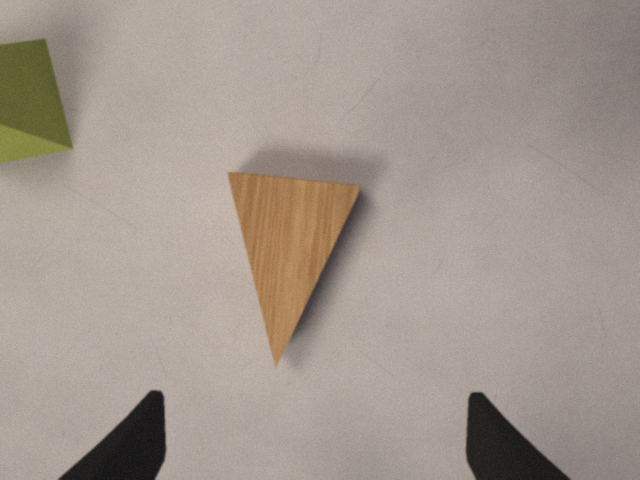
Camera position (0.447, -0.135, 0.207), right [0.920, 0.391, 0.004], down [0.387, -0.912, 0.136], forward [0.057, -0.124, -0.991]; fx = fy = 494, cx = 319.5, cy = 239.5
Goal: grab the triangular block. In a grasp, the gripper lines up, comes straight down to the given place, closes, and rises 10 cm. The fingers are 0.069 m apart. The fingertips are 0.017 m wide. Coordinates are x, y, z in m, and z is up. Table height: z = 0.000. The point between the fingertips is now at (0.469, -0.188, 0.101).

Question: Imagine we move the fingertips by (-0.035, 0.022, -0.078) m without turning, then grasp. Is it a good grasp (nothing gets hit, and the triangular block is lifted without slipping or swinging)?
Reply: No.
